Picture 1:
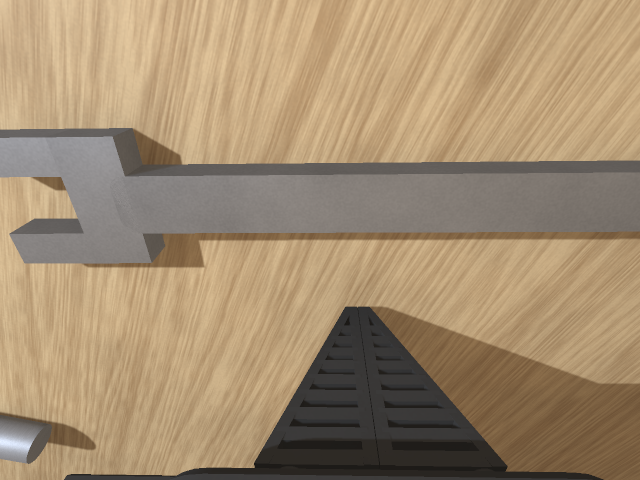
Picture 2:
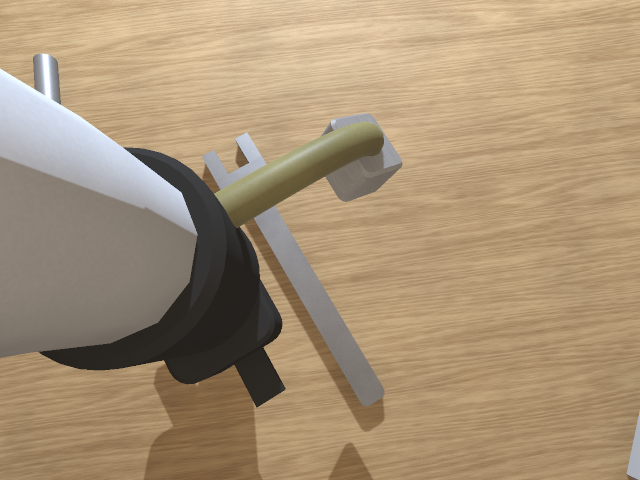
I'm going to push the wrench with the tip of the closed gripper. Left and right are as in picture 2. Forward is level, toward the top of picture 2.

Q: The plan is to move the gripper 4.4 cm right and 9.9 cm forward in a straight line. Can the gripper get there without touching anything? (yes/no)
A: no
